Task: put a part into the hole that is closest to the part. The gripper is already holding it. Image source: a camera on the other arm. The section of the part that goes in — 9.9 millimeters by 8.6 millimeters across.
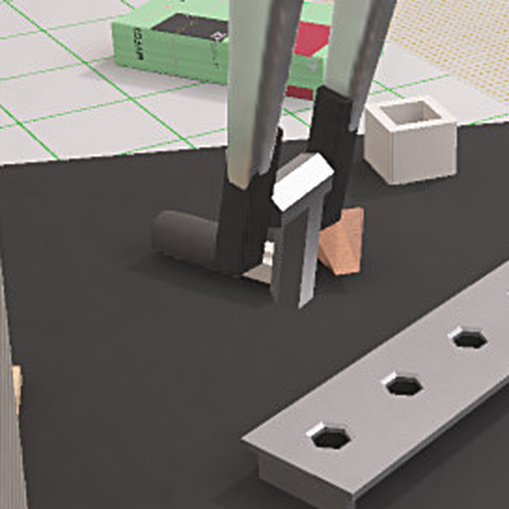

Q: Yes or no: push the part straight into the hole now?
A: No. Tilt the part's top 6° to the left and 15° away from the viewer, pivoting on its leading end. Turn it 3° clockwise, as seen from its top. Move the part 8.3 mm to the right and 1.6 mm away from the viewer. Then push it straight in.
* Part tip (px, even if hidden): (291, 295)
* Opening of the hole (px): (330, 435)
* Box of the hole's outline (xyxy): [310, 424, 350, 446]
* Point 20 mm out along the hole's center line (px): (328, 367)
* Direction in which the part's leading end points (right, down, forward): [-0.14, 0.66, 0.74]

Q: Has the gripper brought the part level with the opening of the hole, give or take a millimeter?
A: No
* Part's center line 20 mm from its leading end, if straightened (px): (287, 217)
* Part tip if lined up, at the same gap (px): (326, 291)
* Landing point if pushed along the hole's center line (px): (297, 440)
